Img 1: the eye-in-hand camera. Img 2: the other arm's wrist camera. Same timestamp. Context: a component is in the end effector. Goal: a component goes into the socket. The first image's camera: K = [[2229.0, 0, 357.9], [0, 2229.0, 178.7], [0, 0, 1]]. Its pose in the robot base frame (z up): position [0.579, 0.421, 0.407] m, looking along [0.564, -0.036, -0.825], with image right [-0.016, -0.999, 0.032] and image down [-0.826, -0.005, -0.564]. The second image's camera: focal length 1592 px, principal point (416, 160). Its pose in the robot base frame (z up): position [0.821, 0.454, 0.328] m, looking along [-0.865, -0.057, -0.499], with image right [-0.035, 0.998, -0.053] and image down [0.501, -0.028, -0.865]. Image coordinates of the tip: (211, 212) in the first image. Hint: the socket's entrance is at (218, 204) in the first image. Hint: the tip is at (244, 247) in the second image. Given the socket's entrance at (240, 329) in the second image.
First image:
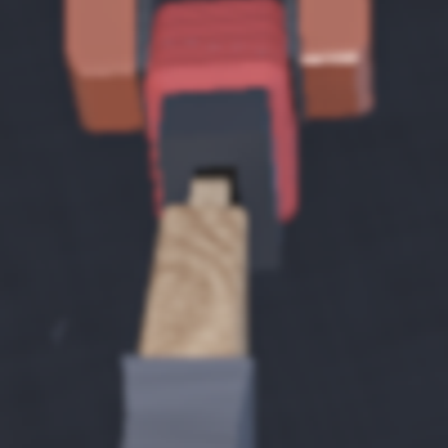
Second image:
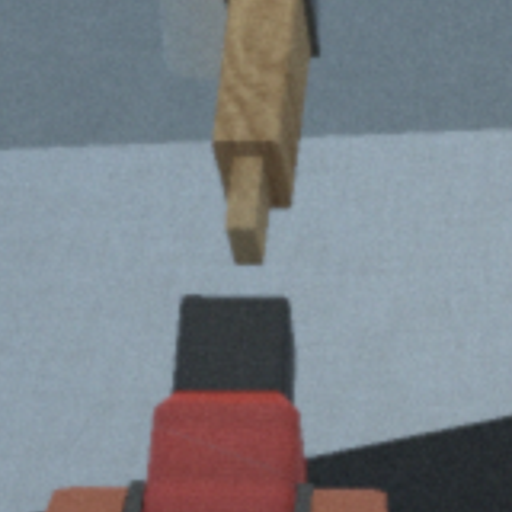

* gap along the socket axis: 7 mm
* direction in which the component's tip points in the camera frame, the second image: [-0.04, 0.81, -0.59]

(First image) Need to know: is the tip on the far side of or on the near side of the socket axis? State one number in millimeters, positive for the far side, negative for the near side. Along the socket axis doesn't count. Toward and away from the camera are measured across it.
-3
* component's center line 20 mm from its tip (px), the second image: (263, 91)
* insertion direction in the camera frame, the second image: [-0.01, 0.85, -0.53]

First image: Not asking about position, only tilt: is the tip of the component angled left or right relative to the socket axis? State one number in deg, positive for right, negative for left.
1

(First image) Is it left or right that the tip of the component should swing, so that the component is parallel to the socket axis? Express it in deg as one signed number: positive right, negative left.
-1
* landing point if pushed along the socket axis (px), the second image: (239, 314)

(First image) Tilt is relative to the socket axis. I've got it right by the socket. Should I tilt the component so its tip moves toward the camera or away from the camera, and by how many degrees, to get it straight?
Tip away from the camera, 4°

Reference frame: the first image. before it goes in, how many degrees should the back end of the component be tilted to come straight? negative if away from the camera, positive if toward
+4°
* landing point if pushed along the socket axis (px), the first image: (213, 173)
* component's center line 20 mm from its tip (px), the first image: (198, 346)
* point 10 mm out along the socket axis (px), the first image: (215, 258)
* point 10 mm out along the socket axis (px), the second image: (246, 241)
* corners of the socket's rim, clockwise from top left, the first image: (193, 167), (236, 165), (243, 240), (201, 243)
